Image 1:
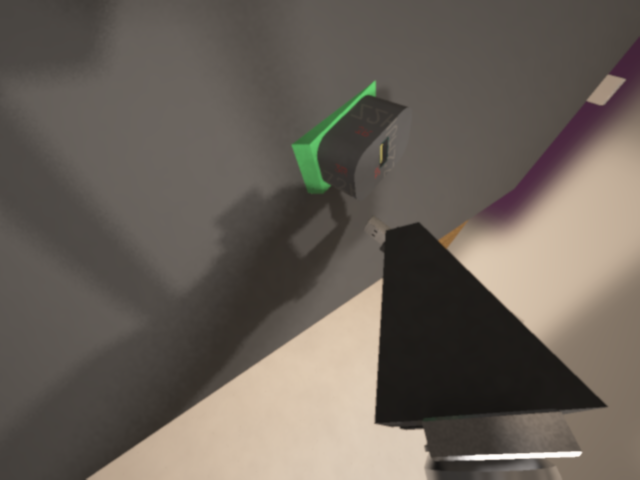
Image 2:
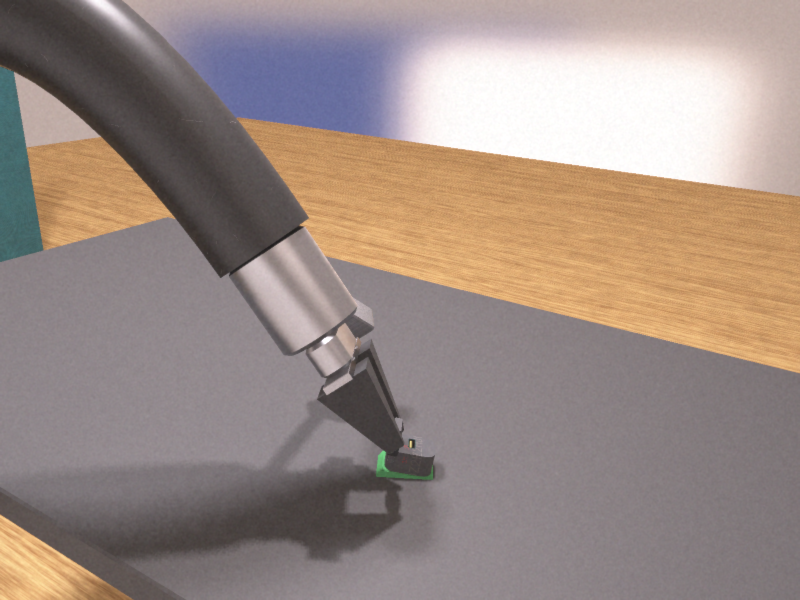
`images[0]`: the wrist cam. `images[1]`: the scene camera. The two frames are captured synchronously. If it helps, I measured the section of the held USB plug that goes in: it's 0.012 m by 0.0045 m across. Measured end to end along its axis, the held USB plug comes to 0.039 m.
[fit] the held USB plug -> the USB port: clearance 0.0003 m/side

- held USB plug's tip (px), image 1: [367, 222]
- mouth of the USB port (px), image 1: [383, 153]
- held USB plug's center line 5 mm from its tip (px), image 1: [376, 229]
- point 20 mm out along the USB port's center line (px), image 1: [428, 172]
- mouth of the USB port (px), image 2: [411, 443]
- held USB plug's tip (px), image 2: [390, 456]
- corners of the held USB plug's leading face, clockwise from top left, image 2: [388, 450], [394, 451], [392, 463], [387, 462]
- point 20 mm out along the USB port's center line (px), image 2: [416, 423]
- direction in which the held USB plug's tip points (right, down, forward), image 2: [-0.15, 0.77, 0.62]
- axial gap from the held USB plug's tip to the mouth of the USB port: 3.5 mm
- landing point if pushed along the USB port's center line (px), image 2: [390, 460]
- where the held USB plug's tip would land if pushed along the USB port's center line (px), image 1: [362, 219]
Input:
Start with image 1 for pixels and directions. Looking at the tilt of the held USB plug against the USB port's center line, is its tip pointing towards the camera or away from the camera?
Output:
towards
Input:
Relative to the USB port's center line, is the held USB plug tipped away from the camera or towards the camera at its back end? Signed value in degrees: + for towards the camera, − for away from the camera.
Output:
-12.8
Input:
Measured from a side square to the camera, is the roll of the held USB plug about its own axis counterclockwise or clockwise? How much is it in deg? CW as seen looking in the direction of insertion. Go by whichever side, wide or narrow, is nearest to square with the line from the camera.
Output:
clockwise, 24.8°
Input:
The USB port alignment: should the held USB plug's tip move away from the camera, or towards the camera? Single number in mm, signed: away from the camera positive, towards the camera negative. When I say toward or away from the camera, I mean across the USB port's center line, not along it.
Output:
-14.9
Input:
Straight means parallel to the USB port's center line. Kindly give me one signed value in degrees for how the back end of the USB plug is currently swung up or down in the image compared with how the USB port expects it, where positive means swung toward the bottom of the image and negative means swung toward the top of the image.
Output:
+9.0°
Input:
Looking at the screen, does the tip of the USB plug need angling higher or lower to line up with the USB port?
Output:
Lower
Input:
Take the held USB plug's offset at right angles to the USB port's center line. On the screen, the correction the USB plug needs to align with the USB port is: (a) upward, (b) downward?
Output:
(a) upward
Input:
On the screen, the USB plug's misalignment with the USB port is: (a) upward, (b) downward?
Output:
(b) downward
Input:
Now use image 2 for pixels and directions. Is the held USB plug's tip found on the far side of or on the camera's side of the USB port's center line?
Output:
camera's side
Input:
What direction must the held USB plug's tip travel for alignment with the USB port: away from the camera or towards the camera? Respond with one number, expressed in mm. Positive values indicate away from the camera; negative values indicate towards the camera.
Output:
30.2
